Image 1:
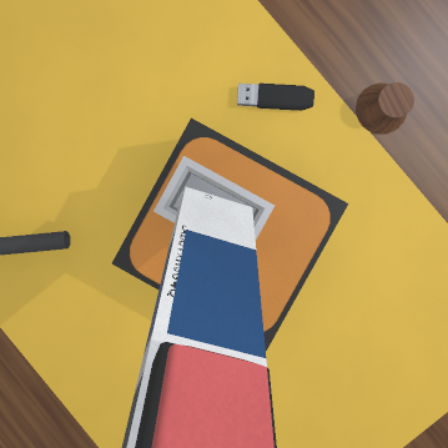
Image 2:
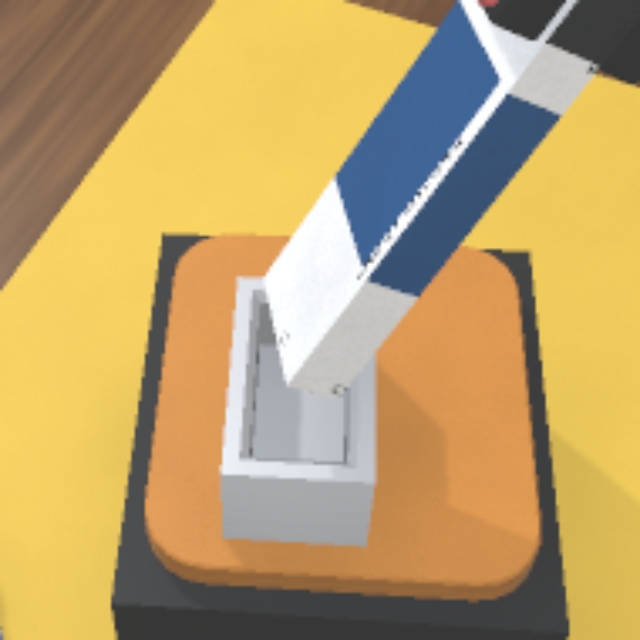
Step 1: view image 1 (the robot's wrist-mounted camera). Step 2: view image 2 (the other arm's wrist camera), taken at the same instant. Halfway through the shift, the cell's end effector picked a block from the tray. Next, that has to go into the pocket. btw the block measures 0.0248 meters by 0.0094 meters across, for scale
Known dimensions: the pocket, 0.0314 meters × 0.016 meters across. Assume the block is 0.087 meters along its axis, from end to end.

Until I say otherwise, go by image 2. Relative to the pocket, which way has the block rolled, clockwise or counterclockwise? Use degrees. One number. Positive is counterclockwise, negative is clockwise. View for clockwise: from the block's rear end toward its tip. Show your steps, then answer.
Across its tip, its midline runs from (274, 330) to (322, 344)
Matched to the pocket, that would run from (273, 327) to (323, 348)
So it's rolled about 9° counterclockwise
So: 9
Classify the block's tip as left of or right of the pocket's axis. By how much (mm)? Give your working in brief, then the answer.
Tip at (298, 337), pocket at (302, 373)
Gap along the axis ≈ 9.8 mm
Pushed straight in, it lands at (296, 371)
Its miss has a component of 5.3 px left
Scale that way ≈ 5.9 px/mm
Offset = 5.3 / 5.9 = 0.9 mm
So: Left, 0.9 mm
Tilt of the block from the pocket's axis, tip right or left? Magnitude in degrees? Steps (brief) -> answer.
Tip at (298, 337)
50 mm back along its center line: (468, 108)
If it were straight, that would be at (309, 123)
The difference has a component of 163.4 px right
At about 7.11 px/mm, that's 163.4 / 7.11 = 23.0 mm
Its rear end leans asin(23.0 / 50) = 27° that way, so its tip points left
So: Left, 27°
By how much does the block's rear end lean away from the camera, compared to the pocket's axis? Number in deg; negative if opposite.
15
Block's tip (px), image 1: (215, 207)
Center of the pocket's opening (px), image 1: (213, 208)
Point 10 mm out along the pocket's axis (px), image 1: (213, 209)
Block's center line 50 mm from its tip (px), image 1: (206, 319)
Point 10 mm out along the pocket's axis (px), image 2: (304, 339)
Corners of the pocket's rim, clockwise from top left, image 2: (260, 297), (350, 302), (348, 457), (249, 451)
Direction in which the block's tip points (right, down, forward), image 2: [-0.47, 0.73, 0.49]
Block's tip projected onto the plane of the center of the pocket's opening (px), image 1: (215, 206)
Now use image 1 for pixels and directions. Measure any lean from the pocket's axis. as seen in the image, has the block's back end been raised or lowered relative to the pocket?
it's been lowered.
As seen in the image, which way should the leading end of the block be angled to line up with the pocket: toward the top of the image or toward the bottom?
bottom
